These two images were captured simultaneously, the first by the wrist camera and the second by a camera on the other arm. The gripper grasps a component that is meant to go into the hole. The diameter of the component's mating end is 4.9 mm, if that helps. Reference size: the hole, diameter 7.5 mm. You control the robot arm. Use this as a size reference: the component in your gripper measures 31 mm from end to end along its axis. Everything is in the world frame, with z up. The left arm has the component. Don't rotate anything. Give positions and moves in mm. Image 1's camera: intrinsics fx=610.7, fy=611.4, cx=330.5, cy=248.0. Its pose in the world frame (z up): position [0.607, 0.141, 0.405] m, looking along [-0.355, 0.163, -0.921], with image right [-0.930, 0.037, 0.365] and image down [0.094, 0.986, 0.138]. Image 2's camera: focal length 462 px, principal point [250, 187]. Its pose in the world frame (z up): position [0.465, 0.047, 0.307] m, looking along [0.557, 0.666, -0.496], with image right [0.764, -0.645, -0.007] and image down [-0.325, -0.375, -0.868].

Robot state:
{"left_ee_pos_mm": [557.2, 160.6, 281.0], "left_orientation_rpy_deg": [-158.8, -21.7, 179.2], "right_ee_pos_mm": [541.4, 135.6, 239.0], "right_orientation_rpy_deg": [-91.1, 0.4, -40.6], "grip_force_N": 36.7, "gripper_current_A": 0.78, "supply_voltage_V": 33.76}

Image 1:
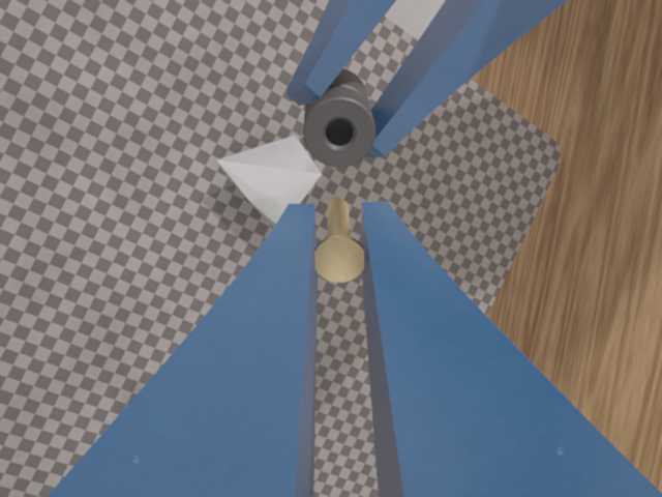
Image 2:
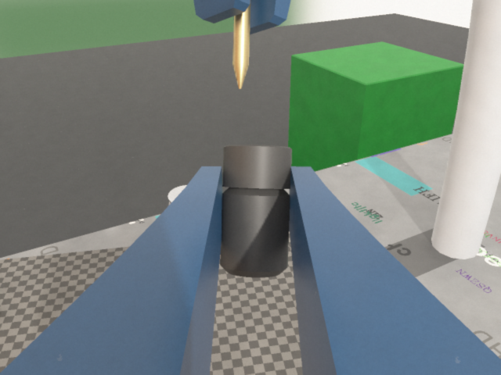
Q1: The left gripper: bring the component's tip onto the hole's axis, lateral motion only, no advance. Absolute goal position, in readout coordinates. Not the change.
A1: [557.2, 151.5, 284.5]
